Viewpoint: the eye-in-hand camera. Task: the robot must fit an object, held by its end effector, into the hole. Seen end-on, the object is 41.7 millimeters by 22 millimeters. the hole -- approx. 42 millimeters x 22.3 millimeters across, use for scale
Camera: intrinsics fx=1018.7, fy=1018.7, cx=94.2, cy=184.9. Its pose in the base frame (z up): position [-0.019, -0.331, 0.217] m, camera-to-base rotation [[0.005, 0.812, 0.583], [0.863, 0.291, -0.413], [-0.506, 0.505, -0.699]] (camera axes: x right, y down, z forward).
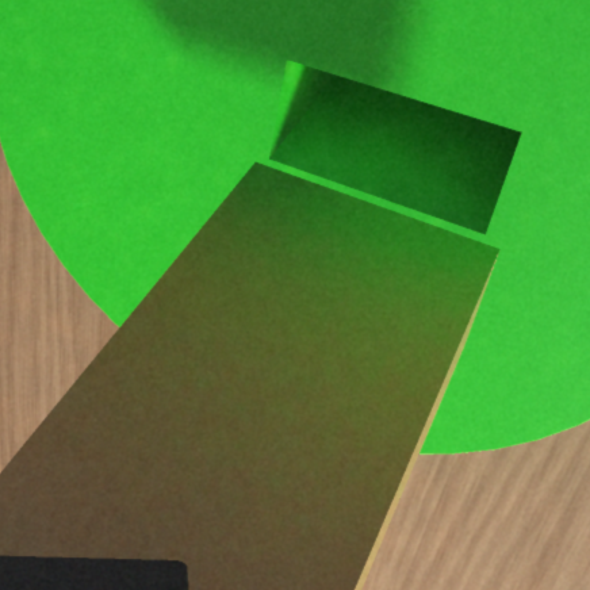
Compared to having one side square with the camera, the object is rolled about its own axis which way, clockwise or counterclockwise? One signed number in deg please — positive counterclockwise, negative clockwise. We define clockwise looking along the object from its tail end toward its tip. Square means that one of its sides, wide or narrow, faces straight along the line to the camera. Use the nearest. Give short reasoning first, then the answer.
Across its tip, its midline runs from (253, 210) to (477, 294)
Square to the camera, that would run from (259, 192) to (467, 312)
So it's rolled about 12° counterclockwise
Answer: 12
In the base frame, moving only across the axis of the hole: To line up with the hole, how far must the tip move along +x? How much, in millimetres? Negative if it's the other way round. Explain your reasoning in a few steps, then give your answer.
Move right ≈ -5.7 mm, along [0.28, 0.96, 0.00]
Move farther from the camera ≈ -8.0 mm, along [0.96, -0.28, 0.00]
x: -5.7 × 0.28 + -8.0 × 0.96 = -9.3 mm
Answer: -9.3
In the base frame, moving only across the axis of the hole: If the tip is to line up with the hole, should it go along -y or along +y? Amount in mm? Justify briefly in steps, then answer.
Move right ≈ -5.7 mm, along [0.28, 0.96, 0.00]
Move farther from the camera ≈ -8.0 mm, along [0.96, -0.28, 0.00]
y: -5.7 × 0.96 + -8.0 × -0.28 = -3.2 mm
Answer: 3.2 mm -y
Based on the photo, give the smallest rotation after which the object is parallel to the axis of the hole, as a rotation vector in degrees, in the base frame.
[0, 0, 0]
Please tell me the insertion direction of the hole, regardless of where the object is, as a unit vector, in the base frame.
[0.00, 0.00, -1.00]
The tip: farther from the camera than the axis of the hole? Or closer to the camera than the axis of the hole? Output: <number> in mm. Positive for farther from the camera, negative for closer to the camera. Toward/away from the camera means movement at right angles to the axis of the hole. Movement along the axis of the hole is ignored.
8.0
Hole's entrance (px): (385, 146)
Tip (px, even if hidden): (360, 250)
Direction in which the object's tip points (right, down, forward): [0.51, -0.51, 0.69]
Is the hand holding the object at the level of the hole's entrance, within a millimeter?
No
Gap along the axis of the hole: 19.3 mm
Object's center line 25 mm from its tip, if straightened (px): (308, 339)
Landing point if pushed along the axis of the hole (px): (394, 193)
